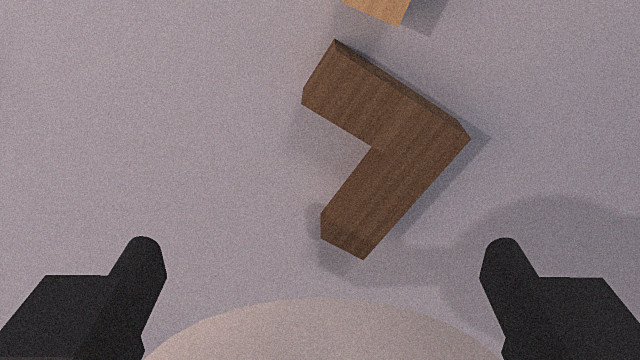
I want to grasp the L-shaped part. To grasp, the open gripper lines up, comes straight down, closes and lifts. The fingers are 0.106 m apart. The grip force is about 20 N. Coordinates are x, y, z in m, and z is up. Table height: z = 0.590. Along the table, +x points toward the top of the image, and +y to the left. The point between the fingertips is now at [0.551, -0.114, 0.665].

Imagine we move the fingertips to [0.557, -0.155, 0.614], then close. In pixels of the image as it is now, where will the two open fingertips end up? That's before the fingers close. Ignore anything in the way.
[294, 171] and [541, 172]

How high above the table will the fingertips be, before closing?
0.024 m

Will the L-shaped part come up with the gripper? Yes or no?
No

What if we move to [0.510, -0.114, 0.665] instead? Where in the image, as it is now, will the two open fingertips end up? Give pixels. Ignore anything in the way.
[184, 342] and [461, 344]

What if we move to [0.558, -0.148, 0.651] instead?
[270, 218] and [567, 219]

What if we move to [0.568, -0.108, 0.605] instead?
[189, 140] and [432, 140]

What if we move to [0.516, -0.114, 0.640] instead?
[199, 284] and [446, 285]
